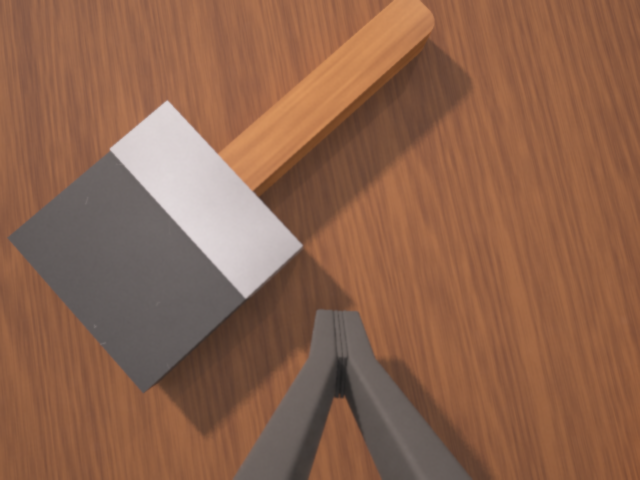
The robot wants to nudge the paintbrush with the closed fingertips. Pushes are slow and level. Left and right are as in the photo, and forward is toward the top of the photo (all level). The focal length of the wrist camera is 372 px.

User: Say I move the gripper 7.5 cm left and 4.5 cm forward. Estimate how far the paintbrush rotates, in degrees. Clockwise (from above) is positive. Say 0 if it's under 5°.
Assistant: 37

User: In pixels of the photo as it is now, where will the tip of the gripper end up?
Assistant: [123, 198]

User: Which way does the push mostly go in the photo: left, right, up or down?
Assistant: left

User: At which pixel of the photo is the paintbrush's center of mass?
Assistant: [217, 194]

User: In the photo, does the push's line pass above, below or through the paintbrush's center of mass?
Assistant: Below it
